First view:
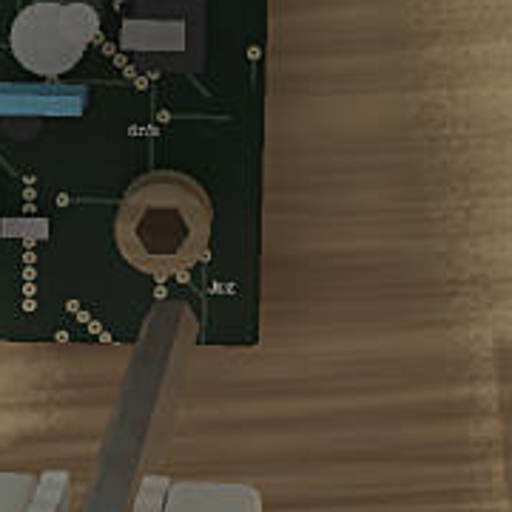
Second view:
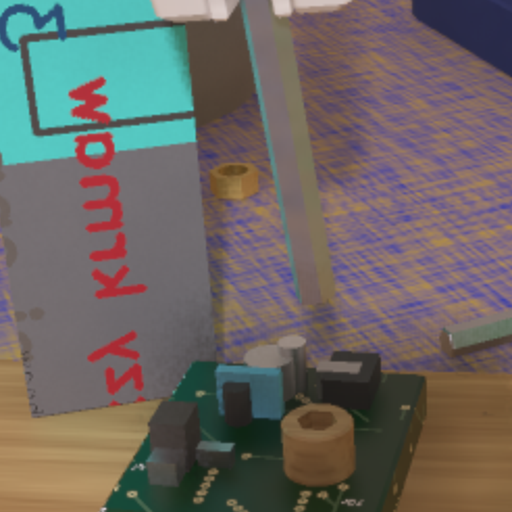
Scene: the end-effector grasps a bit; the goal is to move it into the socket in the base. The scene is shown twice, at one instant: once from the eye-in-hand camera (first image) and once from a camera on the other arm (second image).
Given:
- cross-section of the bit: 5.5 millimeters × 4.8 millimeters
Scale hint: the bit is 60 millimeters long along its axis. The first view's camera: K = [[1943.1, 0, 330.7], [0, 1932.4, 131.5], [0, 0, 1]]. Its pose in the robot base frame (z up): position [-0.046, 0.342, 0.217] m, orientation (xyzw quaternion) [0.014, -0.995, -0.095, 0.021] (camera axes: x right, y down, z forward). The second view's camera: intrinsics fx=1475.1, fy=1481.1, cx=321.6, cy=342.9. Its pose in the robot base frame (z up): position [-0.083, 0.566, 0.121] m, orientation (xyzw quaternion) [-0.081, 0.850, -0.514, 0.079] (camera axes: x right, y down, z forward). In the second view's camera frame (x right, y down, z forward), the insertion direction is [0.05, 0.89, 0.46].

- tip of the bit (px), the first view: (171, 322)
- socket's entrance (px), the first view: (162, 231)
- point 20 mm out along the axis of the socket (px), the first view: (152, 280)
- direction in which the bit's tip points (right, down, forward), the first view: [0.04, -0.30, 0.95]
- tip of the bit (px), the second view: (316, 296)
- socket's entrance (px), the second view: (317, 420)
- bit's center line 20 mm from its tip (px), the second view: (291, 160)
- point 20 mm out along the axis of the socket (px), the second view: (309, 291)
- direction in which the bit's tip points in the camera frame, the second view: [0.15, 0.83, 0.54]
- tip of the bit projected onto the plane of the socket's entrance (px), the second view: (324, 435)
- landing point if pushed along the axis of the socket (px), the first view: (180, 265)
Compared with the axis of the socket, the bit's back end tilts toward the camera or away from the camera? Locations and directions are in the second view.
toward
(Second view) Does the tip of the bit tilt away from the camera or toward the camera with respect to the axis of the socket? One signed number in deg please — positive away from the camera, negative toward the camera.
6
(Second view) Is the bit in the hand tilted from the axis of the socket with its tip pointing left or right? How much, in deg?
6° right
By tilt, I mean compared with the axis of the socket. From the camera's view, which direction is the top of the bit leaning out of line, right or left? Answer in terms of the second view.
Left
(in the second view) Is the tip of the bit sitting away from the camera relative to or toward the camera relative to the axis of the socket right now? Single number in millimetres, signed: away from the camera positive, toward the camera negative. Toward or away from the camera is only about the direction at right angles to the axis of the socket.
-4.2
